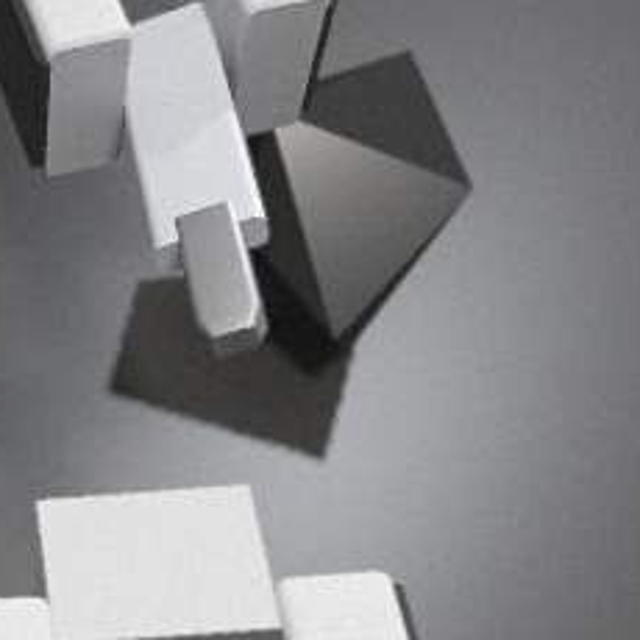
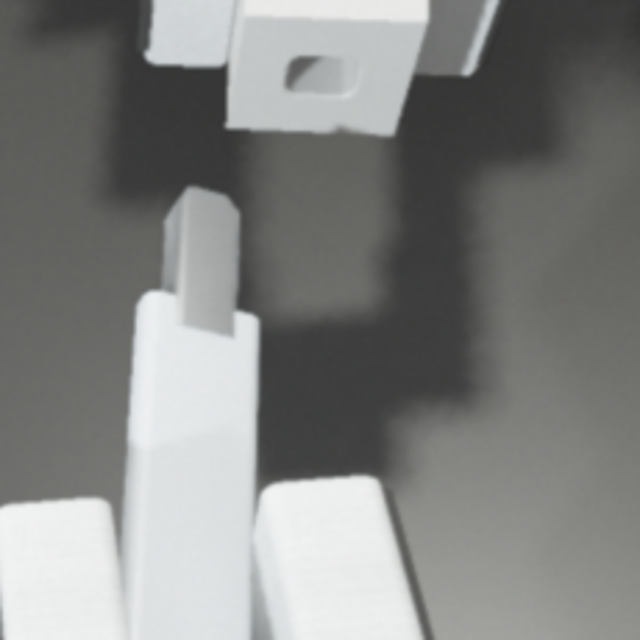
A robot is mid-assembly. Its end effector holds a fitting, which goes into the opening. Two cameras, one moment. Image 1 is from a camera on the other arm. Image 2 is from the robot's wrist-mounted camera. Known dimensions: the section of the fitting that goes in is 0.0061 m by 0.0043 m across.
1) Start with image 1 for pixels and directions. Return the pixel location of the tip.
[235, 342]
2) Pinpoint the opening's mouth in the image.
[135, 550]
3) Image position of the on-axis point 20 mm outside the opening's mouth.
[106, 380]
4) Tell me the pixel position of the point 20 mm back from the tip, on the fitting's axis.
[199, 197]
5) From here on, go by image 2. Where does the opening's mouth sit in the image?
[322, 77]
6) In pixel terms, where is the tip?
[203, 201]
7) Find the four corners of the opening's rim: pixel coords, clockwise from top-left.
[290, 56], [362, 59], [352, 97], [283, 94]
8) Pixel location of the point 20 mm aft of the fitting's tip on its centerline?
[195, 381]
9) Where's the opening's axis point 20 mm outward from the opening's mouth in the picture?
[321, 235]
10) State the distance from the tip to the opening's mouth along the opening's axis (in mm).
20
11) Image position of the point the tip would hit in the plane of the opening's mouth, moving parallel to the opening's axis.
[210, 44]
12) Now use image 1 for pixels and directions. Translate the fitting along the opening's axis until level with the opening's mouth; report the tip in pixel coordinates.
[276, 512]
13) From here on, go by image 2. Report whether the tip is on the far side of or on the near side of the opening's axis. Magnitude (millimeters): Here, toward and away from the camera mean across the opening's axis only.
5 mm to the near side
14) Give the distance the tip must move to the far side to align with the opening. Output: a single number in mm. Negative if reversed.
5
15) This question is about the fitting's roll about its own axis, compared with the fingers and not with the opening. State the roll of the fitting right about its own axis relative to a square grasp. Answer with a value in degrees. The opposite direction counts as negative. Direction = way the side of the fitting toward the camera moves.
17
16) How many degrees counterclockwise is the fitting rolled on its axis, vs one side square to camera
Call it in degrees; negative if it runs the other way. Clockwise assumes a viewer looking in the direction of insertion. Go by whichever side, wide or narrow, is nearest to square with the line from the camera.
-22
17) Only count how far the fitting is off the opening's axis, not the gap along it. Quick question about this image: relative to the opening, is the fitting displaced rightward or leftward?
It's displaced leftward.
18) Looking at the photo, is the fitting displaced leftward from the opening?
Yes
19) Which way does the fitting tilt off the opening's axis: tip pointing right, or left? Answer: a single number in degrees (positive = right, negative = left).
0
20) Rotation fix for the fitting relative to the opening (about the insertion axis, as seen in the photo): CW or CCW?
CCW
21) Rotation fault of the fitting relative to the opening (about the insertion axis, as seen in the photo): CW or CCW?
CW
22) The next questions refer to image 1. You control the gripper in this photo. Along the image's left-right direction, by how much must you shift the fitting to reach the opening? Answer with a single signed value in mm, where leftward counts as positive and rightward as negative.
+12 mm
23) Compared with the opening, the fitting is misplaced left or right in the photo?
Right
